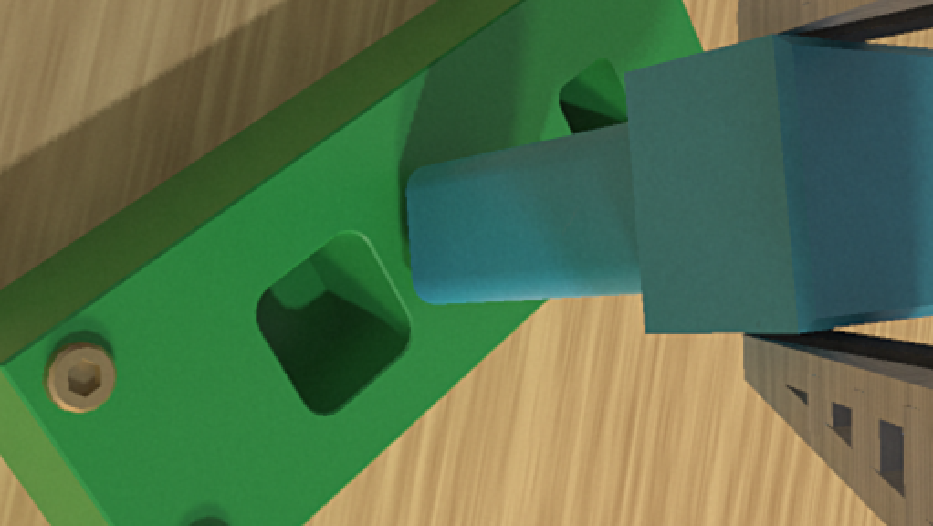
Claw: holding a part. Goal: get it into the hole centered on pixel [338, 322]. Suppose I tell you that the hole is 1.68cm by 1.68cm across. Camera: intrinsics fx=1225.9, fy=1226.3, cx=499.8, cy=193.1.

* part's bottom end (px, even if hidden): [463, 233]
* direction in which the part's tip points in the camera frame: [-0.59, 0.10, 0.80]
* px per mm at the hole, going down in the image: 8.7
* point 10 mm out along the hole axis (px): [386, 327]
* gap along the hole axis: 3.6 mm
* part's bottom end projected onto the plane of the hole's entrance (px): [446, 233]
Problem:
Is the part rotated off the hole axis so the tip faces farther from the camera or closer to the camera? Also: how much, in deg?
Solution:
3 degrees farther
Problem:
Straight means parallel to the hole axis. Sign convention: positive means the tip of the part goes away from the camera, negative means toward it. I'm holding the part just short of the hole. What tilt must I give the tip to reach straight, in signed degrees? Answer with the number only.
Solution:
-3
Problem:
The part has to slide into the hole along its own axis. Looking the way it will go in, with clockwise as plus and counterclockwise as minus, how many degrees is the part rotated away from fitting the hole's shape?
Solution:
+31°
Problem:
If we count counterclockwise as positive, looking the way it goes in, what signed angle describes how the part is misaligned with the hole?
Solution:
-31°
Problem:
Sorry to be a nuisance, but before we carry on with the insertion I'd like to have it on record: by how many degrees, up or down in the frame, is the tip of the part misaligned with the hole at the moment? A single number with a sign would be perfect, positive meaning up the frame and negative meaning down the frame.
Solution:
-4°
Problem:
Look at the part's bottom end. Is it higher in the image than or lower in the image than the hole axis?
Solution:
higher
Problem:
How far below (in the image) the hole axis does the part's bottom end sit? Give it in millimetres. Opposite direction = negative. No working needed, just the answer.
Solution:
-11.3
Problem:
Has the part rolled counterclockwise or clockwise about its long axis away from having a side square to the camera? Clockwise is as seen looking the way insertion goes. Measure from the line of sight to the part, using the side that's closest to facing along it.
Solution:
clockwise
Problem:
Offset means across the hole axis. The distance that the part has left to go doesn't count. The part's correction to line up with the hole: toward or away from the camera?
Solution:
Toward
